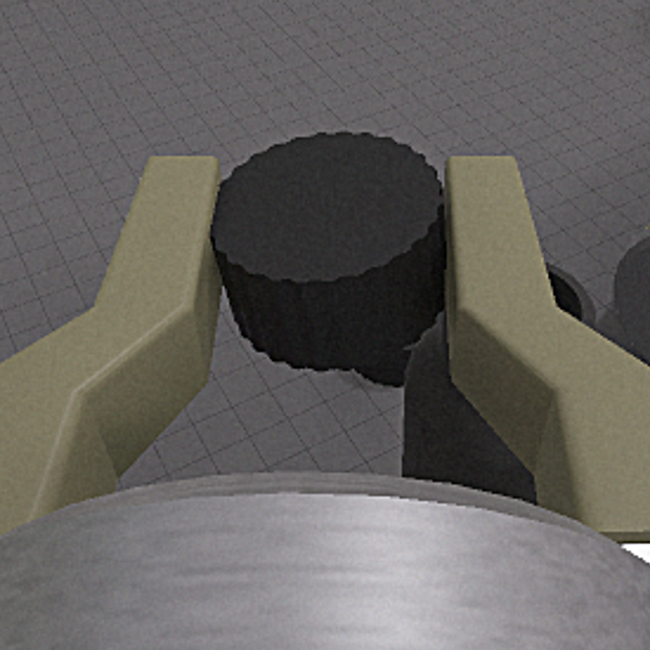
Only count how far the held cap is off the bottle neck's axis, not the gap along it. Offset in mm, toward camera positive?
10.3 mm
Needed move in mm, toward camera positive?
-10.3 mm
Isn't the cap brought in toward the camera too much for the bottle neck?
Yes
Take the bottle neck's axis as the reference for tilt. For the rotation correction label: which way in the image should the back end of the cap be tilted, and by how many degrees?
Right, 6°
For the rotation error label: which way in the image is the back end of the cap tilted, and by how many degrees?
Left, 6°
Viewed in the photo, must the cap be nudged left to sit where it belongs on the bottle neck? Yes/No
No
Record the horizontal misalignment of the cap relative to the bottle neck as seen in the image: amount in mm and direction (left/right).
26.9 mm left
